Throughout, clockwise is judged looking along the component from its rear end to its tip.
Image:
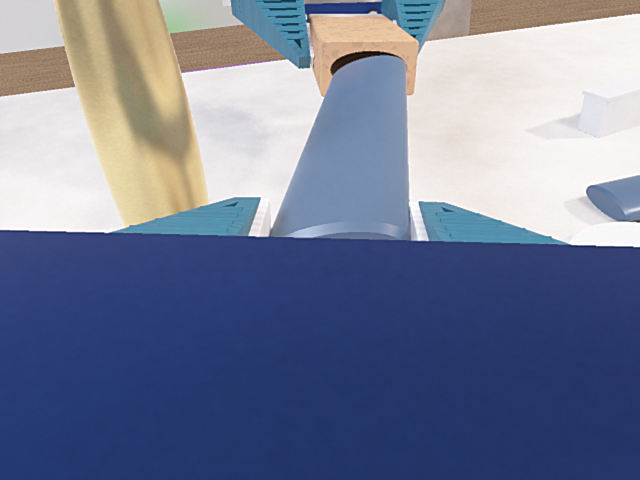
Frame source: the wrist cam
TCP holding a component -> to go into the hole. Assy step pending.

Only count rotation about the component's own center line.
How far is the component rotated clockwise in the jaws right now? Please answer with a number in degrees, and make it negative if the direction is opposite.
-15.5
